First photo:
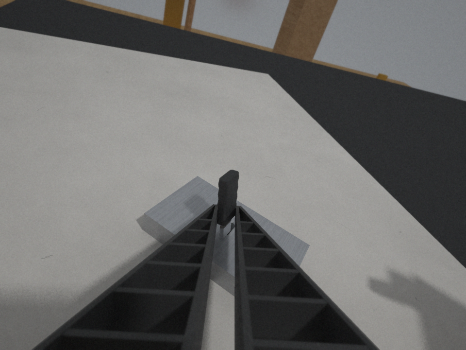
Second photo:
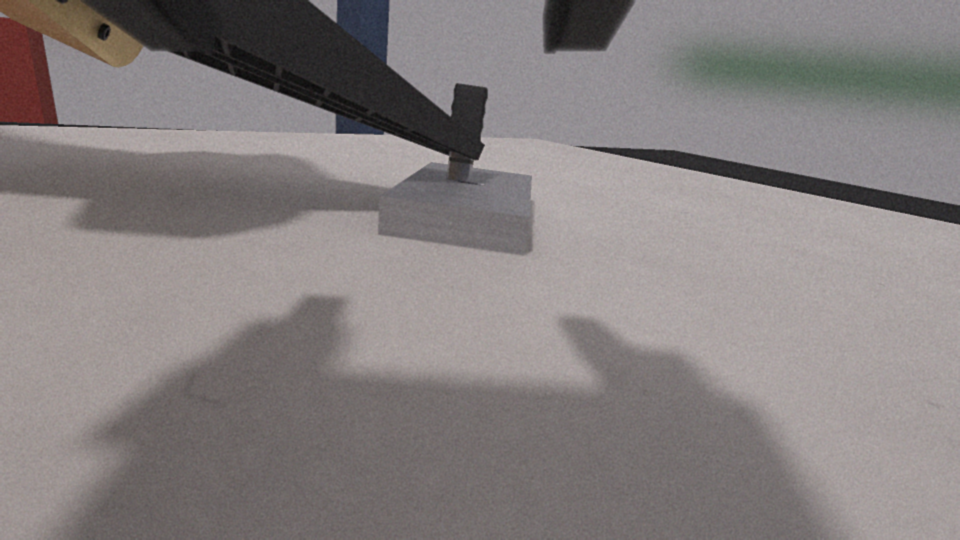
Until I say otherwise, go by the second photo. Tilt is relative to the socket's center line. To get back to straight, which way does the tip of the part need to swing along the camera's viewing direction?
Away from the camera
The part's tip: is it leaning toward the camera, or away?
toward
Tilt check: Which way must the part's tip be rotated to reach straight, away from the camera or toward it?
The tip must be rotated 14° away from the camera.
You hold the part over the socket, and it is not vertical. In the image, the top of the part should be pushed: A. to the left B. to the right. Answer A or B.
A
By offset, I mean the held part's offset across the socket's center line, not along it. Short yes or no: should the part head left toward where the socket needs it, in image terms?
No
